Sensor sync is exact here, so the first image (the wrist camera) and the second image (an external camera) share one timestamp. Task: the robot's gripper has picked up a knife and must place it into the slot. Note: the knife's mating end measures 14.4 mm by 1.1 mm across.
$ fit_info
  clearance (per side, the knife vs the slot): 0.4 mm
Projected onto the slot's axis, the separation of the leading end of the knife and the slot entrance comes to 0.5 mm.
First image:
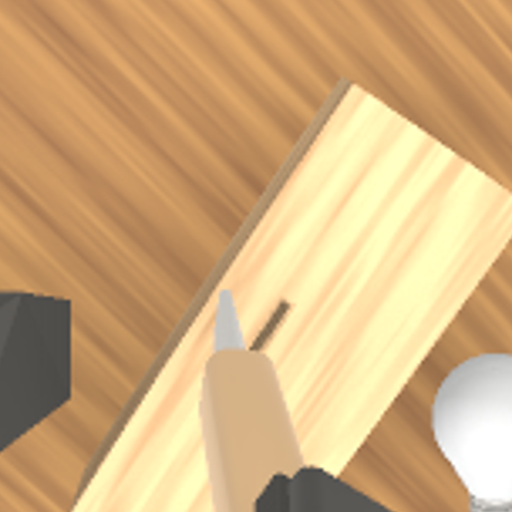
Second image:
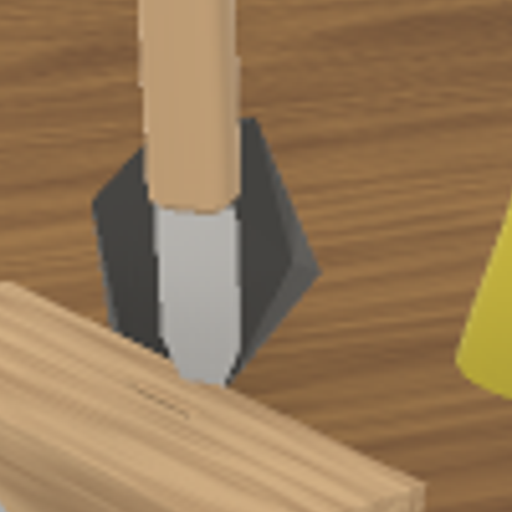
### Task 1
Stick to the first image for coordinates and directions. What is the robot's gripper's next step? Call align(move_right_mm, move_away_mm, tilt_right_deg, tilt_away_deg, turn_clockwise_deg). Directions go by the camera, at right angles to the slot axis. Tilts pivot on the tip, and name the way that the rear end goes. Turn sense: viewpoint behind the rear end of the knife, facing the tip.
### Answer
align(9.3, 4.7, -7, -6, 24)
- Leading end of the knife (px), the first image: (218, 310)
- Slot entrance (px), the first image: (265, 335)
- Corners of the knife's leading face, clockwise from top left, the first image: (220, 290), (222, 291), (217, 329), (214, 329)
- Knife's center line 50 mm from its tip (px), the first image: (246, 431)
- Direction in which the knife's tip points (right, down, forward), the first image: [-0.15, -0.44, 0.89]
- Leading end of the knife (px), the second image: (203, 381)
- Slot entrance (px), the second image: (161, 397)
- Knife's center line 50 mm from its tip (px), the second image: (191, 115)
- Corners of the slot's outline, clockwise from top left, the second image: (127, 384), (135, 381), (195, 411), (187, 414)
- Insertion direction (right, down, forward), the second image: [-0.05, 0.91, 0.41]
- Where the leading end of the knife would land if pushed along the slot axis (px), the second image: (203, 384)
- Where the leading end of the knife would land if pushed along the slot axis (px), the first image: (218, 309)
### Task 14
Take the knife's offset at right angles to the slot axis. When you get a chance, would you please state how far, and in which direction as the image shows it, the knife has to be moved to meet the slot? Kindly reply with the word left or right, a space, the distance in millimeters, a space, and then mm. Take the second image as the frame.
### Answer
left 7.0 mm
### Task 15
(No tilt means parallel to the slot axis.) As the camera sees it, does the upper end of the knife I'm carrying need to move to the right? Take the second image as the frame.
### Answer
Yes
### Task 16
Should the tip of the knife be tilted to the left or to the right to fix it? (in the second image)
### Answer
The tip should be tilted to the left.
